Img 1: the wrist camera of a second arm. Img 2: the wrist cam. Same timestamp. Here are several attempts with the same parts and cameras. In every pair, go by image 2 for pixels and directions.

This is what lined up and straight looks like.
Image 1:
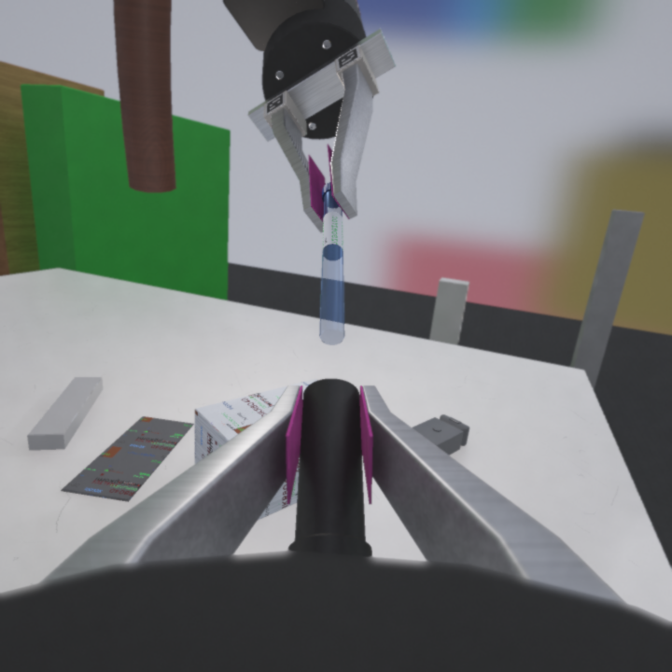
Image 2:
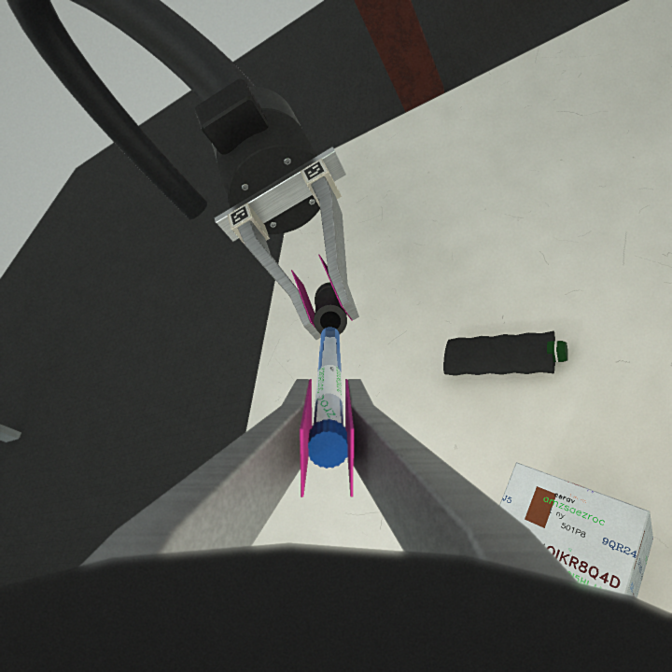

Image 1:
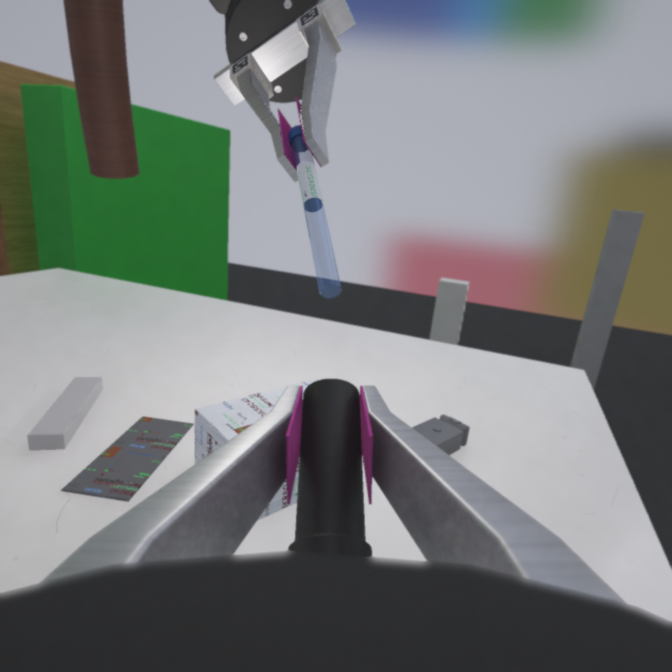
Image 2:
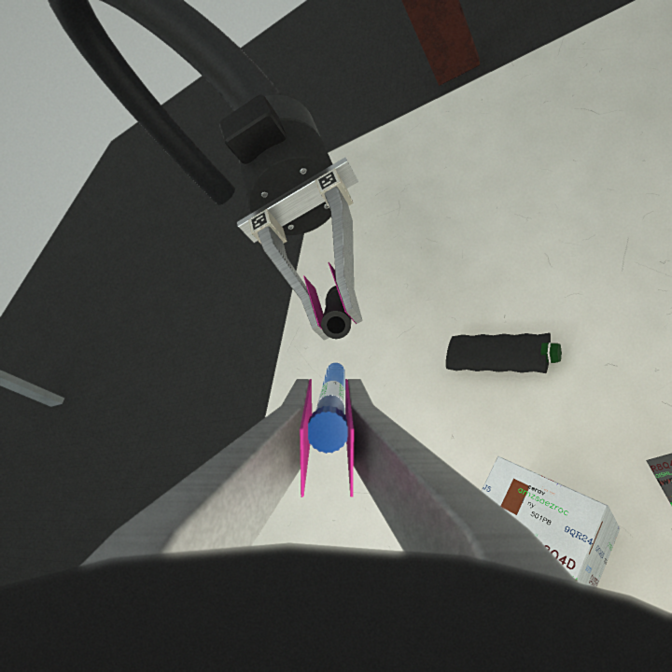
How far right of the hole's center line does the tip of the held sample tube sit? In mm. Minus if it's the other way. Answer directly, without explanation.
+4
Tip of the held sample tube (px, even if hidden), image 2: (335, 371)
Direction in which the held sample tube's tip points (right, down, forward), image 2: [0.02, -0.07, 1.00]

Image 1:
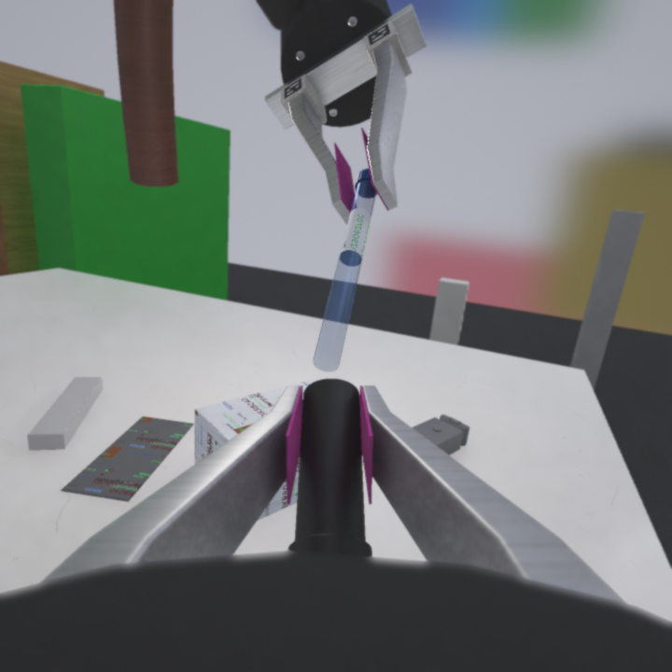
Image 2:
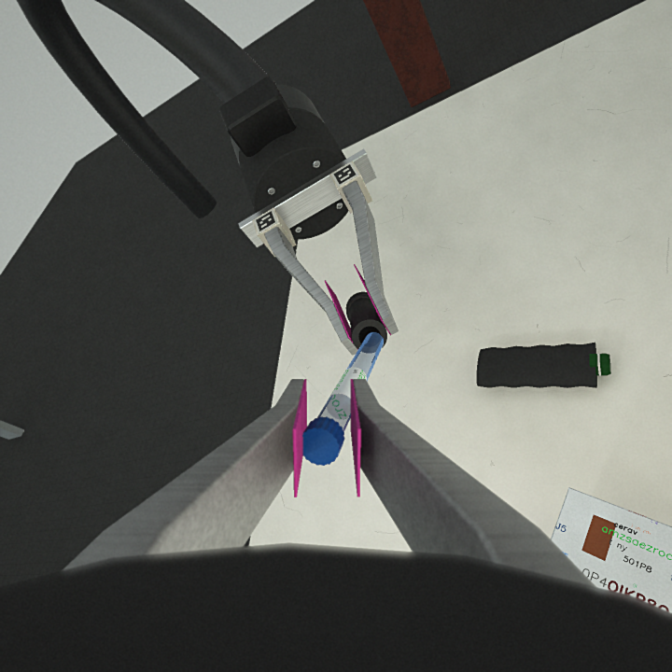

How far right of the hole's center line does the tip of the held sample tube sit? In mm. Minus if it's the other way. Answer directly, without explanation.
+2
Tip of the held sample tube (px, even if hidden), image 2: (374, 340)
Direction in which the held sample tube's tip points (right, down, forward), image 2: [0.23, -0.26, 0.94]
